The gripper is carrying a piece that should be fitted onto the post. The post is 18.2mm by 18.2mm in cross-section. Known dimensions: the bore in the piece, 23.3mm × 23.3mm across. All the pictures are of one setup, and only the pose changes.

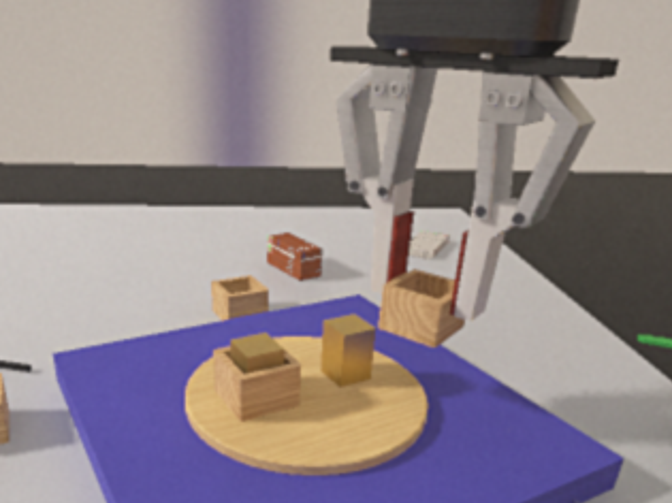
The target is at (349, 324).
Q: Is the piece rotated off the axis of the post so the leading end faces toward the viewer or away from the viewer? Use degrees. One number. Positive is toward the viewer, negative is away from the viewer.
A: -0.3

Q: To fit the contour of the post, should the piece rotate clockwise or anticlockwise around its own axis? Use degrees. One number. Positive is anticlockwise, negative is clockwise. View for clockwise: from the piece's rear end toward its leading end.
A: -22.2

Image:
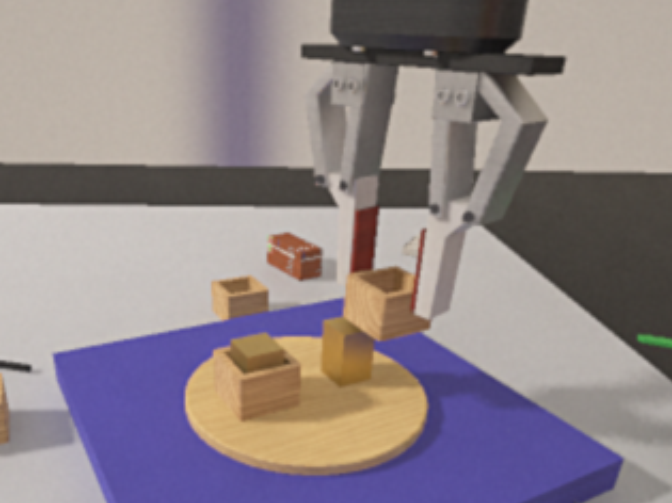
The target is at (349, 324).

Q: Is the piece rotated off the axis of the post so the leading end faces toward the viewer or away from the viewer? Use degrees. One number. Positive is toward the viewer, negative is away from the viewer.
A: -0.5

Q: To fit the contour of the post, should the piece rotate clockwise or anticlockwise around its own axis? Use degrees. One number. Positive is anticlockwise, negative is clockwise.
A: -1.0

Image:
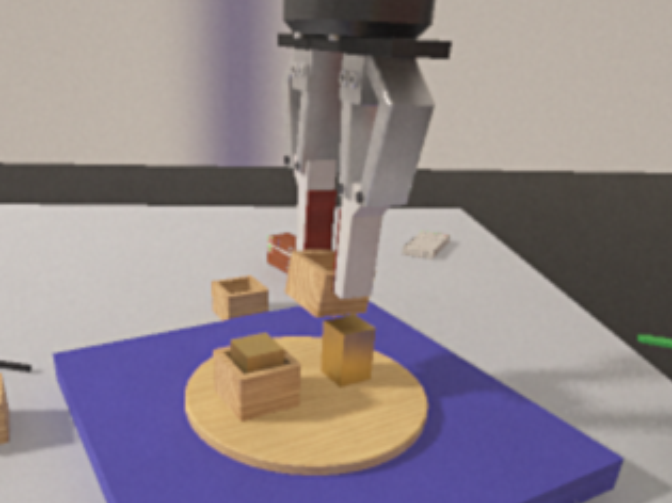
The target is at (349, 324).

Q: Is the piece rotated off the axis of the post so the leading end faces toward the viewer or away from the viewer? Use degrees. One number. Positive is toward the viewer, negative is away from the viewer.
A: 1.6

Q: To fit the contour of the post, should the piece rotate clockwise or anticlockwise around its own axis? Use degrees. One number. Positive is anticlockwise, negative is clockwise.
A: -3.1

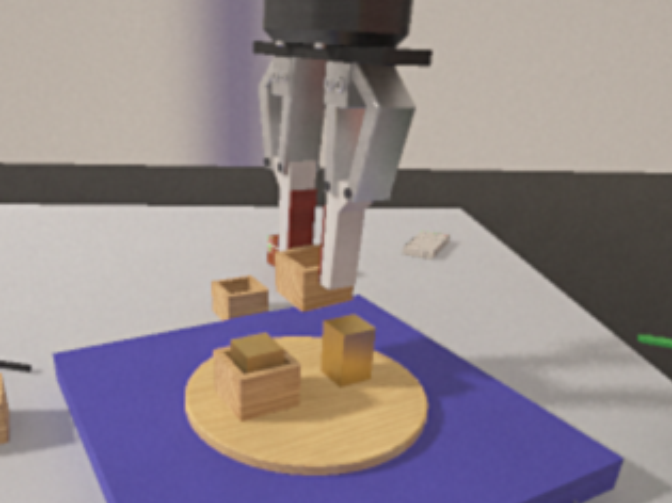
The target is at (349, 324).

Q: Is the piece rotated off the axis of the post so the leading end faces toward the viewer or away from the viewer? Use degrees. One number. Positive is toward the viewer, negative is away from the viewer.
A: -2.2

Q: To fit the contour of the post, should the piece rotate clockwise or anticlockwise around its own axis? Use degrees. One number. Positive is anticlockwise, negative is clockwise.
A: 0.0
